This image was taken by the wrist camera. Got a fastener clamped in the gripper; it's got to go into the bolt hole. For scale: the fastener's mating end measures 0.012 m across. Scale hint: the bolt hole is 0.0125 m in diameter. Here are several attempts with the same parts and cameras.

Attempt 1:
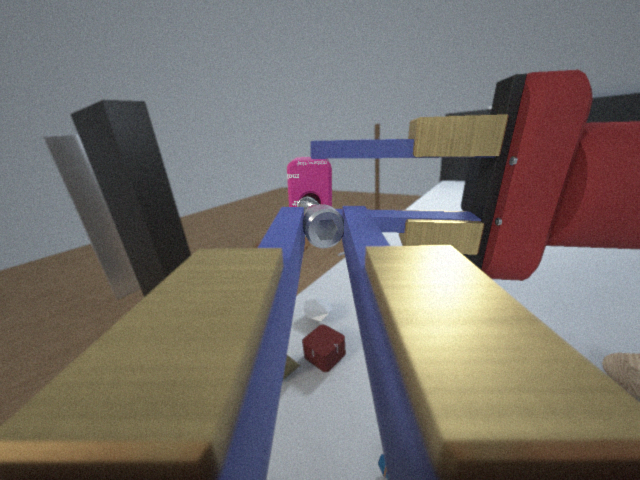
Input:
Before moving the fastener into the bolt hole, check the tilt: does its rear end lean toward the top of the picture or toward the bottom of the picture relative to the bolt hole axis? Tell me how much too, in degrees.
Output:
0 deg

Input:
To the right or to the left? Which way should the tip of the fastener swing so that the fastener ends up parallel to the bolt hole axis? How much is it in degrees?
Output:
14 deg right

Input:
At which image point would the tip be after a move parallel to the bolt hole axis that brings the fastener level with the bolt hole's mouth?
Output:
[307, 204]

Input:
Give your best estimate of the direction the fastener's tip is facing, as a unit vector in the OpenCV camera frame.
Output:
[-0.24, -0.36, 0.90]

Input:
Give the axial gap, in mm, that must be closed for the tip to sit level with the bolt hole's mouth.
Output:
Unclear when looking along the axis: roughly 2 to 19 mm. A side view would help.

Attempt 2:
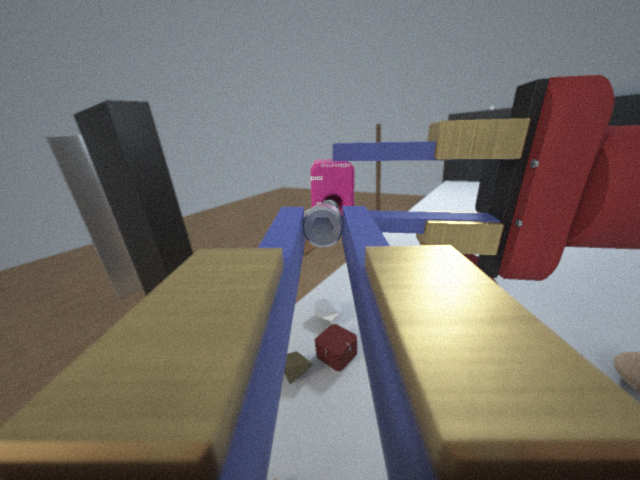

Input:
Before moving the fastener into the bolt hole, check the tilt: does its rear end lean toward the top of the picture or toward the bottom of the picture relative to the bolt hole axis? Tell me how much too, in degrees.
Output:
4 deg up

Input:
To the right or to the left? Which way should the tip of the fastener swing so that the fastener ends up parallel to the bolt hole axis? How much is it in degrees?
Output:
5 deg left

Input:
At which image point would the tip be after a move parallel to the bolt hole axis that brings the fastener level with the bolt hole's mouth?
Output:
[328, 206]

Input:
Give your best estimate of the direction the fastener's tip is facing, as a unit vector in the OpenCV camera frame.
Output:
[0.10, -0.30, 0.95]

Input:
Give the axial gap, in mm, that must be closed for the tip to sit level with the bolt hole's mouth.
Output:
Unclear when looking along the axis: roughly 4 to 21 mm. A side view would help.

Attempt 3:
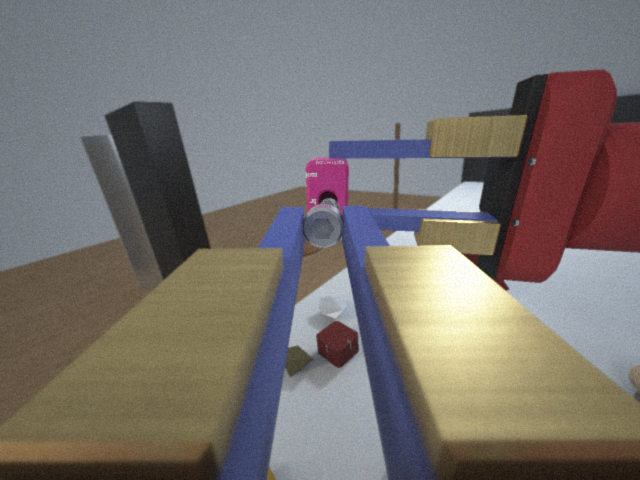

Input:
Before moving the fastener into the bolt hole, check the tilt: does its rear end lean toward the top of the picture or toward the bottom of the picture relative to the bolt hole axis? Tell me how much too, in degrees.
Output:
2 deg up

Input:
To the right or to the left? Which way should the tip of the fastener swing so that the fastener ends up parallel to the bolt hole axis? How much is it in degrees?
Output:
1 deg left

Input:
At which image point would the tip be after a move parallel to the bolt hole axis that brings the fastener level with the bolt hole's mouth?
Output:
[330, 203]

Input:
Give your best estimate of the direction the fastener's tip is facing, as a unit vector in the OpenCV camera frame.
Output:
[0.10, -0.33, 0.94]

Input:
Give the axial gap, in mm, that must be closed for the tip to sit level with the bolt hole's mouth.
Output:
Unclear when looking along the axis: roughly 8 to 26 mm. A side view would help.
